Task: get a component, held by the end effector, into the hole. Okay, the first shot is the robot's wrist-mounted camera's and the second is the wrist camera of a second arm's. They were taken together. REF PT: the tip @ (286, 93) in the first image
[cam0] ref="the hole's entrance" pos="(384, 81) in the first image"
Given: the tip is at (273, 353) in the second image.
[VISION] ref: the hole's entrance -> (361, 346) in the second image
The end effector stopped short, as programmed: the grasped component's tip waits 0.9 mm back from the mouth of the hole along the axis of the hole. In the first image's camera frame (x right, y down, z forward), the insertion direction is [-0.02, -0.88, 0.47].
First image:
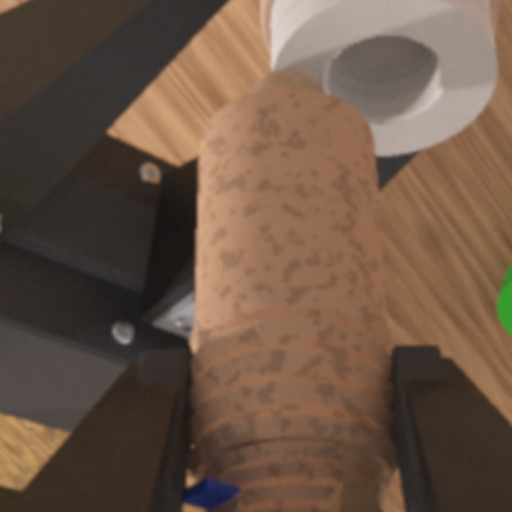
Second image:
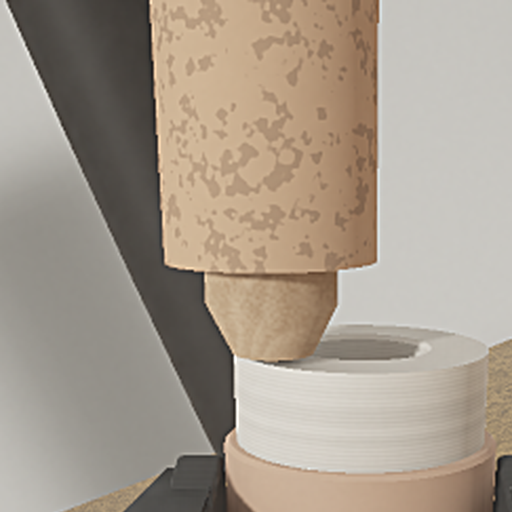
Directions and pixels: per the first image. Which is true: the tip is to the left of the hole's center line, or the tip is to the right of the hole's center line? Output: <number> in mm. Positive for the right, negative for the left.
-13.5
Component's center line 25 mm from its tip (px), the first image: (289, 240)
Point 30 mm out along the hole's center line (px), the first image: (397, 262)
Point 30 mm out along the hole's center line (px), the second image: (364, 82)
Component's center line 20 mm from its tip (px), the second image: (269, 168)
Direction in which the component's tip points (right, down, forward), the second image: [0.00, 0.95, 0.32]
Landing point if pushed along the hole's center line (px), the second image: (273, 360)
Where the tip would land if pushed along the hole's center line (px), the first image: (286, 88)
